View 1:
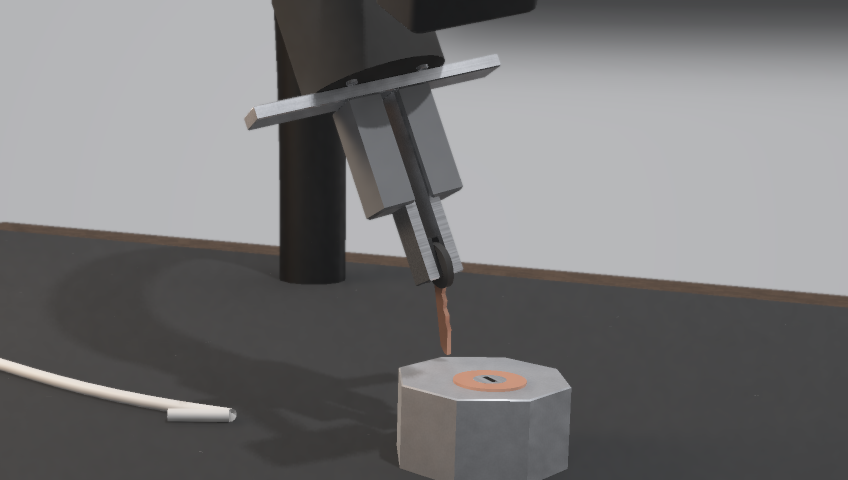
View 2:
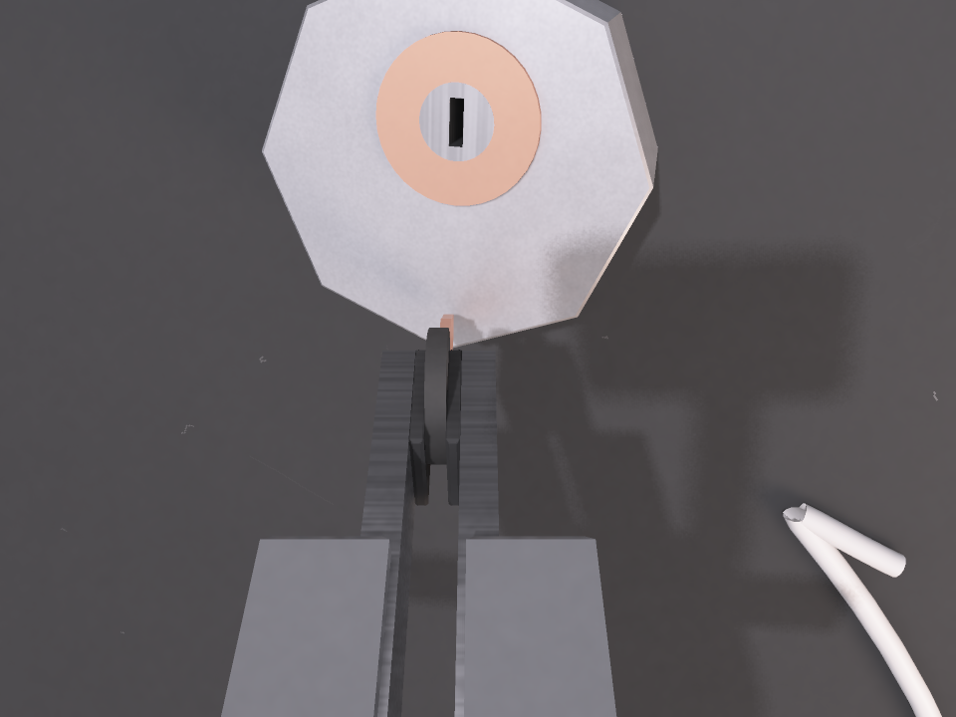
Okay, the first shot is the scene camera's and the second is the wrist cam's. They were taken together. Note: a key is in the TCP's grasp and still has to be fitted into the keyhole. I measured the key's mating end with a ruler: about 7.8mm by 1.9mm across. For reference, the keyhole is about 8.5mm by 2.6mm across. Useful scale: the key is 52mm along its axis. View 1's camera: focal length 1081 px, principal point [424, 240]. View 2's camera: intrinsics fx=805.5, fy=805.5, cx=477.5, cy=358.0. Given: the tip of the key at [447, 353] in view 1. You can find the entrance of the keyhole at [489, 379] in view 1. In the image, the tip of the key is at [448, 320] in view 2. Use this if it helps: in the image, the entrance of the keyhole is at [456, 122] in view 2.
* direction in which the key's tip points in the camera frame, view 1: [0.10, 0.93, 0.35]
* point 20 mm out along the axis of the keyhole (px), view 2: [425, 144]
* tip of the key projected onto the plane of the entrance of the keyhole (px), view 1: [447, 358]
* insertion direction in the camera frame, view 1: [-0.03, 0.99, 0.13]
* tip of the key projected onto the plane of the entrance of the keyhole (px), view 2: [451, 315]
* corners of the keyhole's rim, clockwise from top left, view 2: [449, 97], [464, 98], [462, 147], [448, 146]

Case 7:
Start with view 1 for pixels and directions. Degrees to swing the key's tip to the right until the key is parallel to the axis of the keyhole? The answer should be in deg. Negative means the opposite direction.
-6

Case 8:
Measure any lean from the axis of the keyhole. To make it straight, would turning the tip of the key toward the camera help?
Yes

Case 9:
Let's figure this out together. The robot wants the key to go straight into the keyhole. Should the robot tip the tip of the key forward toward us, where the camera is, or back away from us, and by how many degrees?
Forward toward us, 14 degrees.
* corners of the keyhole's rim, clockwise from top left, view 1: [482, 377], [487, 376], [497, 381], [492, 382]
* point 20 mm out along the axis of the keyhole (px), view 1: [491, 331]
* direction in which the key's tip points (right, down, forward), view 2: [0.00, -0.31, 0.95]

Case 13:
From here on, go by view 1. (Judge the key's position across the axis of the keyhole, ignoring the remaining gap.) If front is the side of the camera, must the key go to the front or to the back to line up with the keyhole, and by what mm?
To the front, 32.8 mm.

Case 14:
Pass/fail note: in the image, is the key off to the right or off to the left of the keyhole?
Off to the left

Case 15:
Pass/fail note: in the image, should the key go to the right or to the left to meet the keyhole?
To the right

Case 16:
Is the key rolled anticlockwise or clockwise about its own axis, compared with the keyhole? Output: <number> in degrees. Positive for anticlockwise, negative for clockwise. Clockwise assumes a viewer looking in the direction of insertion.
3

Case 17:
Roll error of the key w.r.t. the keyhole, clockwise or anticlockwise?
anticlockwise

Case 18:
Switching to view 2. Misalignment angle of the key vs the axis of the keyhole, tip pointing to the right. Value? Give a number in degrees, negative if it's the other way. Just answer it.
-13

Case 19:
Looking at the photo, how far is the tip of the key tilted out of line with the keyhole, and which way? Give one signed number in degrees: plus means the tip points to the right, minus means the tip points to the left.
-13°
